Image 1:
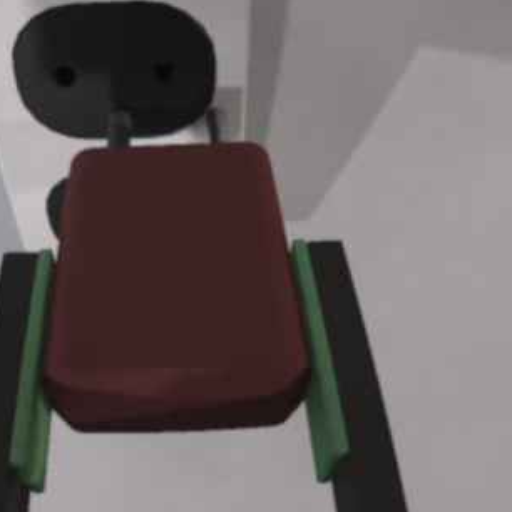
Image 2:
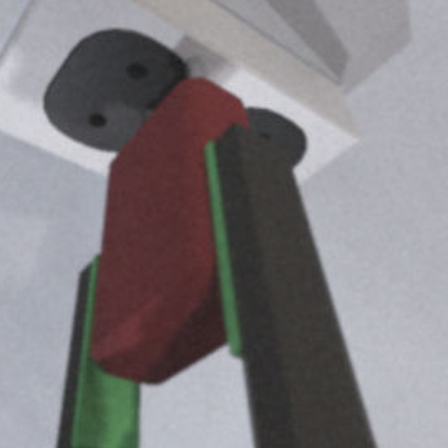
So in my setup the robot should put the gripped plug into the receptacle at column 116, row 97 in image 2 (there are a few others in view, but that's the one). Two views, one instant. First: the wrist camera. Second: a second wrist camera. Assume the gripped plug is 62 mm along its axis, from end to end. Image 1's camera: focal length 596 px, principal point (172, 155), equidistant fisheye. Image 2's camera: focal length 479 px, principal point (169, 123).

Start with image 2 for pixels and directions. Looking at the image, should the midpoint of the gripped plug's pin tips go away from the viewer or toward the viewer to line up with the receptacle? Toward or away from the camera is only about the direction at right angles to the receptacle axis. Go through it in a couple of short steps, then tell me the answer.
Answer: Image 2: tip at (171, 89), receptacle at (116, 97)
Image 1: tip at (168, 115), receptacle at (113, 75)
Let g be the gap along the axis, d the offset away from image 2's camera, and s the offset to the right in image 2
s ≈ 13.3 mm
In image 2 it looks -3.5 mm out along the axis: 0.63 g + 0.77 d - 0.07 s = -3.5
In image 1 it looks 11.9 mm across the axis (right is positive): -0.73 d + 0.68 s = 11.9
Solving: g = 0.7 mm, d = -3.9 mm
Final answer: Away

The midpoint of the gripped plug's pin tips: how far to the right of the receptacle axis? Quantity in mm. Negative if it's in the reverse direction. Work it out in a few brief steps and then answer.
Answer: Tip at (171, 89), receptacle at (116, 97)
Gap along the axis ≈ 0.5 mm
Pushed straight in, it lands at (171, 88)
Its miss has a component of 54.2 px to the right
Scale that way ≈ 4.08 px/mm
Offset = 54.2 / 4.08 = 13.3 mm
Final answer: 13.3

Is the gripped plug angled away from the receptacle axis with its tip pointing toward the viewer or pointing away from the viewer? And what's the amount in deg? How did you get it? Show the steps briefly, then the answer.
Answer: If it were straight, the gripped plug would be seen about 38° from end-on
It's seen about 37° from end-on
Its rear end leans 38 - 37 = 1° toward the viewer, so its tip points away from the viewer
Final answer: 1° away

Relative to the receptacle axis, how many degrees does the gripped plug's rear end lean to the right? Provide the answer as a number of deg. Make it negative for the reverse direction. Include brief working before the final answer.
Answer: Tip at (171, 89)
50 mm back along its center line: (179, 272)
If it were straight, that would be at (173, 276)
The difference has a component of 4.6 px to the right
At about 6.04 px/mm, that's 4.6 / 6.04 = 0.8 mm
Its rear end leans asin(0.8 / 50) = 1° that way, so its tip points to the left
Final answer: 1
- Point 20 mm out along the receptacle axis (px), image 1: (103, 143)
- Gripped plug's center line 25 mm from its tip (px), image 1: (171, 207)
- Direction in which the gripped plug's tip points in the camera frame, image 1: [-0.02, -0.65, 0.76]
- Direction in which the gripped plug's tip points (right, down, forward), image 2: [-0.02, -0.65, 0.76]
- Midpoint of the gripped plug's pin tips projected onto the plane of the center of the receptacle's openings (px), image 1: (168, 114)

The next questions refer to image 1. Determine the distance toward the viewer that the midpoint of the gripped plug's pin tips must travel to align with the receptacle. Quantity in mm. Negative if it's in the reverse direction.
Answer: 8.1

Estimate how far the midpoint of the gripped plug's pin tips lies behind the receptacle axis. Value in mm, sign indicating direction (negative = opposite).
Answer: 8.1
